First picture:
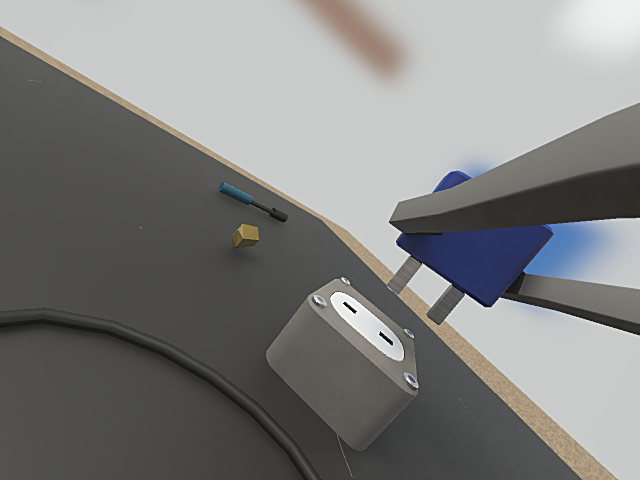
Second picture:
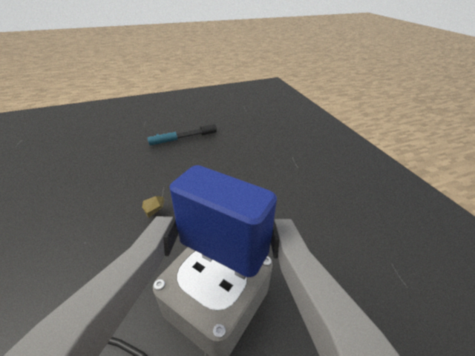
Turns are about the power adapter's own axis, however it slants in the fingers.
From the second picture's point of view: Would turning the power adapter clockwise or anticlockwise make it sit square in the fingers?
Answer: Anticlockwise
